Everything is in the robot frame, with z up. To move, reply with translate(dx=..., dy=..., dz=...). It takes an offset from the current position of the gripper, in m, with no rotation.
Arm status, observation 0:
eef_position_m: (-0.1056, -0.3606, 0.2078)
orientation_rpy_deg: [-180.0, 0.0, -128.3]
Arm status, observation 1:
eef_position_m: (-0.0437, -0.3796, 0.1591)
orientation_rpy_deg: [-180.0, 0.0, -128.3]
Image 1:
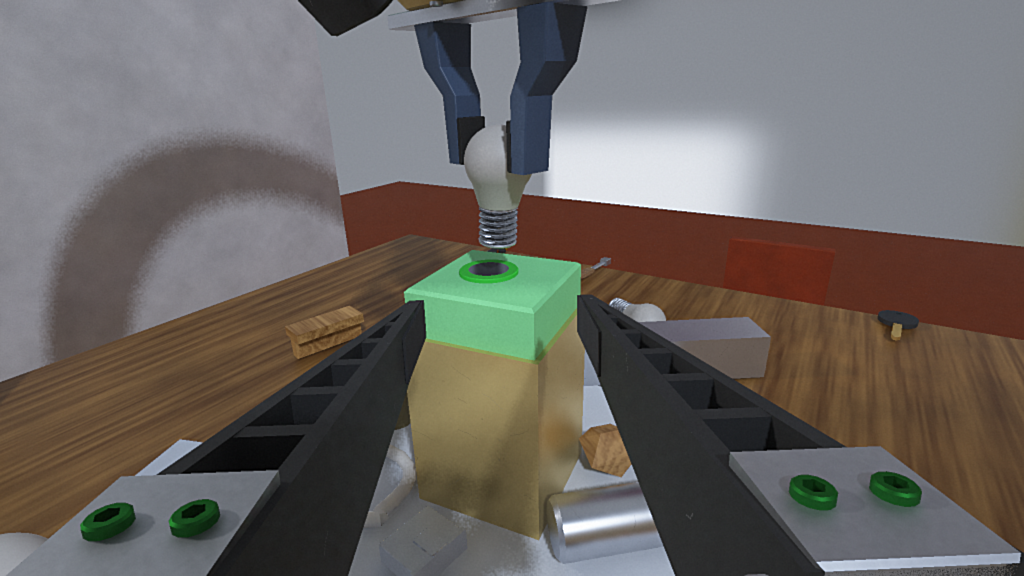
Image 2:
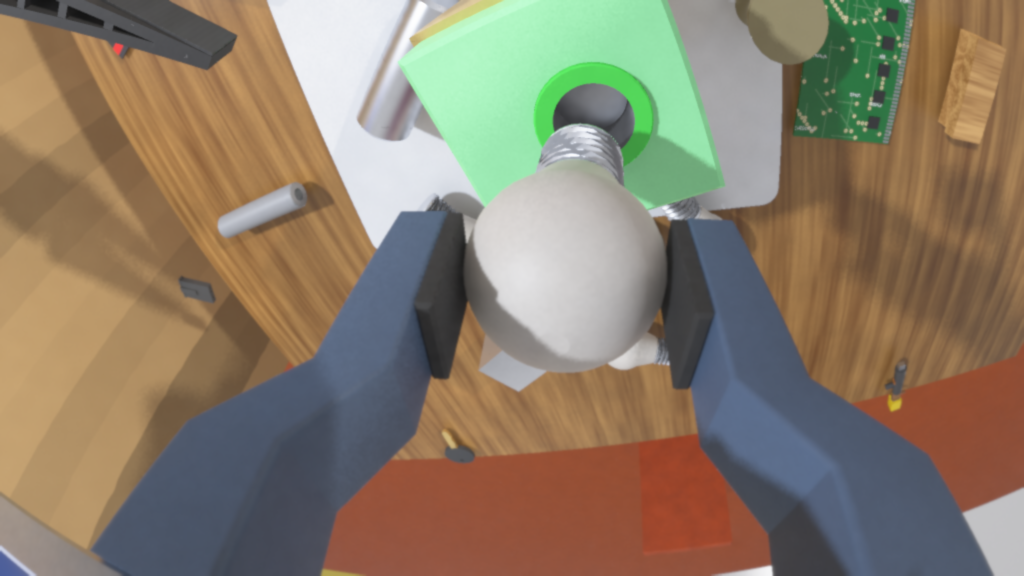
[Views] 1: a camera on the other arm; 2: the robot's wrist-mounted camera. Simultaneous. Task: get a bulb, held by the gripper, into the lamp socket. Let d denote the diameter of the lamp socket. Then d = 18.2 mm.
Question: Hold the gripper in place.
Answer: translate(dx=0.0000, dy=0.0000, dz=0.0000)
